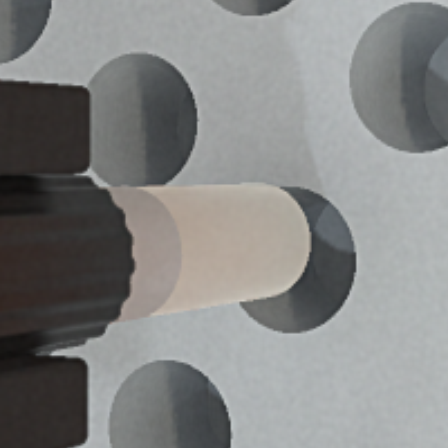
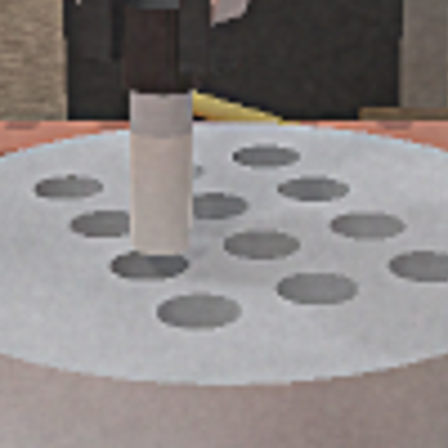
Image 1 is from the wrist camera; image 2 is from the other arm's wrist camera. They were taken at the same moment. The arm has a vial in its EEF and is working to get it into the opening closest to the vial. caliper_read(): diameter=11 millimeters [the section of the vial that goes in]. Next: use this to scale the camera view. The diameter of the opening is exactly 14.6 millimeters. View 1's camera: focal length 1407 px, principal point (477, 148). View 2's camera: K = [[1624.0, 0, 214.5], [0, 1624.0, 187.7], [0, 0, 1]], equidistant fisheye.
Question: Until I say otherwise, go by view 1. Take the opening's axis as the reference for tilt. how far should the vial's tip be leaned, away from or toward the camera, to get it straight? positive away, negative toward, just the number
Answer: +3.6°

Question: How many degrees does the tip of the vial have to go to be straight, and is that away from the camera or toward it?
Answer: 3.6°, away from the camera

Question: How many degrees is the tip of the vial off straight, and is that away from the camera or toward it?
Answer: 3.6°, toward the camera

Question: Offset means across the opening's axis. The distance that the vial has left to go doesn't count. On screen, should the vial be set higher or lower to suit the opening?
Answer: lower

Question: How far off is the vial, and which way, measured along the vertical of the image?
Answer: 2.2 mm toward the top
